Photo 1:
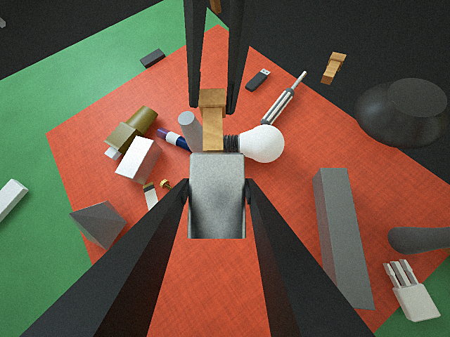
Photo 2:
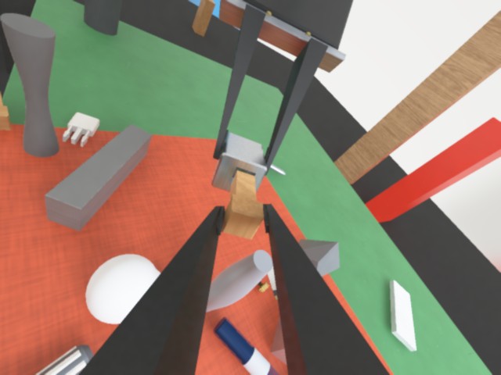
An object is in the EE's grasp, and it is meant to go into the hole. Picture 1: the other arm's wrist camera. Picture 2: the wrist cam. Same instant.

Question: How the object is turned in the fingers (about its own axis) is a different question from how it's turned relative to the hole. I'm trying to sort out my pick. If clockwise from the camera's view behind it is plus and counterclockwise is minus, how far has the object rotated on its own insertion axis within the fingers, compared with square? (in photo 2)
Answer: 24.2°

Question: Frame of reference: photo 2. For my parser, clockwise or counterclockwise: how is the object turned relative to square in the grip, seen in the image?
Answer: clockwise

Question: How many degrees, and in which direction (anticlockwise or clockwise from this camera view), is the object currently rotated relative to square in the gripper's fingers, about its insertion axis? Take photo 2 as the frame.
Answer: 24.2°, clockwise

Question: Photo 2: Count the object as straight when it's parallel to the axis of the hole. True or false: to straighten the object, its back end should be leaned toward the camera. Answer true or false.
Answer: true
